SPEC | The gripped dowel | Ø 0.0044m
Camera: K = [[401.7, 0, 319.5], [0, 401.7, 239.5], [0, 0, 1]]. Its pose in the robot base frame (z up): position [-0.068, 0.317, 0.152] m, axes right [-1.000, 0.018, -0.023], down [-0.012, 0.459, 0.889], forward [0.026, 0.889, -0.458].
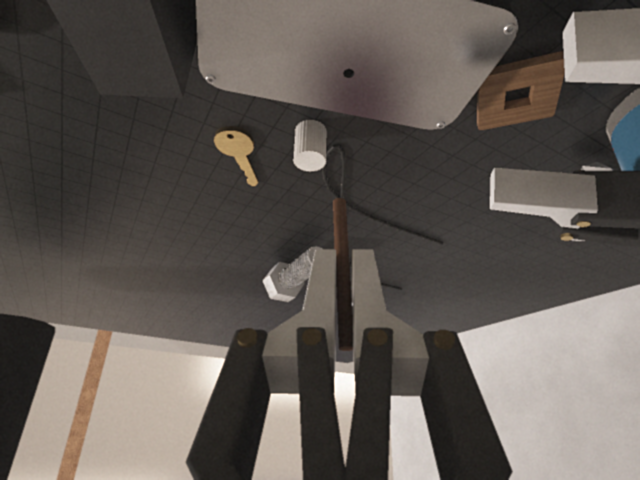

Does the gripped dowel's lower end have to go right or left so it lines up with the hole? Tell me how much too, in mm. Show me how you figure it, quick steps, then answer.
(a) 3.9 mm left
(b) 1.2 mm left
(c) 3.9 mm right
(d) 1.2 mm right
Tip at (339, 201), hole at (348, 73)
Gap along the axis ≈ 64.7 mm
Pushed straight in, it lands at (339, 70)
Its miss has a component of 9.3 px left
Scale that way ≈ 2.4 px/mm
Offset = 9.3 / 2.4 = 3.9 mm
Final answer: c
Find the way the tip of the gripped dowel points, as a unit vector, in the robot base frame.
[0.04, 0.08, -1.00]
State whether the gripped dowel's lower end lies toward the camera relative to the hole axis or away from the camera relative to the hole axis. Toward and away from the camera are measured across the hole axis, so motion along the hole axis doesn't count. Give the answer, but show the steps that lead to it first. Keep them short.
Tip at (339, 201), hole at (348, 73)
Gap along the axis ≈ 64.7 mm
Pushed straight in, it lands at (339, 70)
Its miss has a component of 3.6 px toward the camera
Scale that way ≈ 1.99 px/mm
Offset = 3.6 / 1.99 = 1.8 mm
Final answer: toward
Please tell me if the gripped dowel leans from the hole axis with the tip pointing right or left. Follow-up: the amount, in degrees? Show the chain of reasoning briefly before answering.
Tip at (339, 201)
50 mm back along its center line: (346, 346)
If it were straight, that would be at (339, 350)
The difference has a component of 7.5 px right
At about 3.58 px/mm, that's 7.5 / 3.58 = 2.1 mm
Its back end leans asin(2.1 / 50) = 2° that way, so its tip points left
Final answer: left, 2 deg
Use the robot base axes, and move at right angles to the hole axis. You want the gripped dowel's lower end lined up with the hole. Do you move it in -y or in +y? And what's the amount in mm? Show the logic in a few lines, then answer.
Move right ≈ 3.9 mm, along [-1.00, -0.04, 0.00]
Move away from the camera ≈ 1.8 mm, along [-0.04, 1.00, 0.00]
y: 3.9 × -0.04 + 1.8 × 1.0 = 1.6 mm
Final answer: +y, 1.6 mm
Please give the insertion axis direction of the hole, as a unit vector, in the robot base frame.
[0.00, 0.00, -1.00]
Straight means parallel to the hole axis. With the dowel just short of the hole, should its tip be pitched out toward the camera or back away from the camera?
Out toward the camera
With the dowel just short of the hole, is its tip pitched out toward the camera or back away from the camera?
Back away from the camera
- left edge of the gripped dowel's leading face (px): (332, 202)
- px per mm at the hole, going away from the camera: 2.0
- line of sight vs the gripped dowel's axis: 53 deg
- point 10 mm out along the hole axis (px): (349, 90)
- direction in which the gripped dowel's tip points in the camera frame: [-0.01, -0.85, 0.53]
